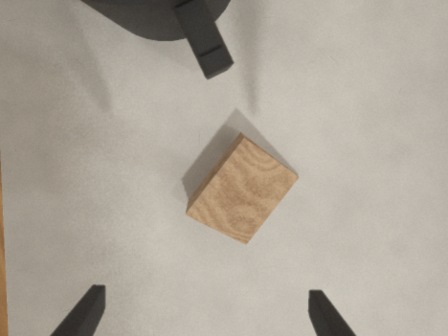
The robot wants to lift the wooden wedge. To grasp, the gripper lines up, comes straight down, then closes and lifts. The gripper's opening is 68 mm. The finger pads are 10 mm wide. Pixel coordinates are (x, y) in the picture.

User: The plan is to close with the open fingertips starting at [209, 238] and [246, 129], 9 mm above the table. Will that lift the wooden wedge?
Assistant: Yes
